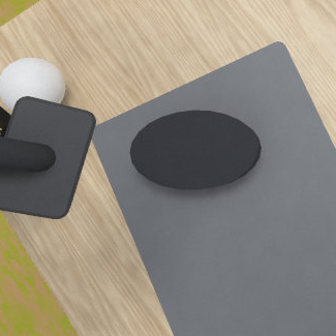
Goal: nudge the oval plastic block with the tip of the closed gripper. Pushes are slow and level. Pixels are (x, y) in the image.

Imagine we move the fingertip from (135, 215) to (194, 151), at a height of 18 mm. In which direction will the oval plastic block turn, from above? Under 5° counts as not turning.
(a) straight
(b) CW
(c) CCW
a
